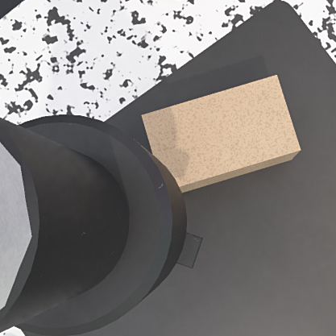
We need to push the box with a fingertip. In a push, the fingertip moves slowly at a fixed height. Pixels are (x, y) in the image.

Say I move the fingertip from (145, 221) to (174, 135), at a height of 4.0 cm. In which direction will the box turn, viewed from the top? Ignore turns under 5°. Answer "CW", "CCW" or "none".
CW
